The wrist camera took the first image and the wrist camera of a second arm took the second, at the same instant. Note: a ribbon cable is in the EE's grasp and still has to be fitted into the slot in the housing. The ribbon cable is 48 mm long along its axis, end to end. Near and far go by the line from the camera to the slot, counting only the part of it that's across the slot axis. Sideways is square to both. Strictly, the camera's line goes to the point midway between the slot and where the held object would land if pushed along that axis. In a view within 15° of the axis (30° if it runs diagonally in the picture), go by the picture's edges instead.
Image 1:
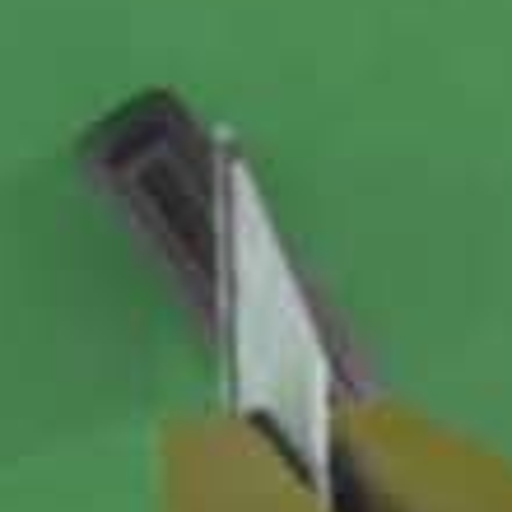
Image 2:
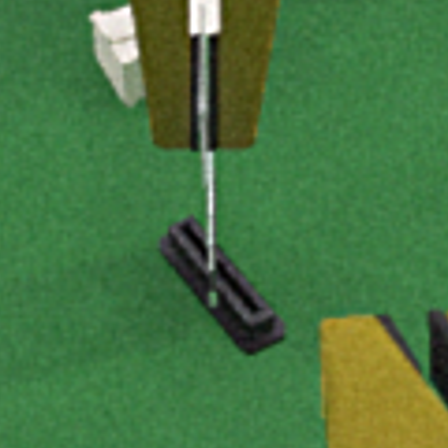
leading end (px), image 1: (225, 273)
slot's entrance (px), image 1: (239, 292)
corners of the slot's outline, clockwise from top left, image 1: (139, 178), (160, 163), (336, 402), (315, 416)
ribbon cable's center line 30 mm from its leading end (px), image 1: (279, 424)
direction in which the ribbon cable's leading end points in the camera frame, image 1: [0.00, -0.41, 0.91]
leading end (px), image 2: (213, 254)
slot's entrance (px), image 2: (220, 267)
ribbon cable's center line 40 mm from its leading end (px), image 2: (204, 94)
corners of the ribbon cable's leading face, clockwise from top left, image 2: (210, 204), (216, 204), (216, 306), (210, 306)
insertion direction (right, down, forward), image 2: [0.04, 0.58, 0.82]
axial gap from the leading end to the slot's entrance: 1.2 mm
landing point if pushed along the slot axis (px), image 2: (213, 258)
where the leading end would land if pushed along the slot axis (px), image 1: (223, 268)

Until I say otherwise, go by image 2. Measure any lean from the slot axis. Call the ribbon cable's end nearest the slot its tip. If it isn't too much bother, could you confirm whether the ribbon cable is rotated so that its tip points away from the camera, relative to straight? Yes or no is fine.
Yes

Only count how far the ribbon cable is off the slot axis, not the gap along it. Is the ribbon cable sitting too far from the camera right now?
Yes

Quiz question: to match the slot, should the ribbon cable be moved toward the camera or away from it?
Toward it

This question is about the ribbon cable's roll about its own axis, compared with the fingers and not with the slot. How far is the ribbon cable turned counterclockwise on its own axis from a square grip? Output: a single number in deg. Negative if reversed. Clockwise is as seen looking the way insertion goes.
0

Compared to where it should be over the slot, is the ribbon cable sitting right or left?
left

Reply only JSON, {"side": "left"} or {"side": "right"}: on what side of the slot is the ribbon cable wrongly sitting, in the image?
{"side": "left"}

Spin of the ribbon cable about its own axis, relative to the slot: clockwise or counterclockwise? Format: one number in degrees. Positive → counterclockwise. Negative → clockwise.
-33

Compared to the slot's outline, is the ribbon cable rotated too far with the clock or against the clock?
with
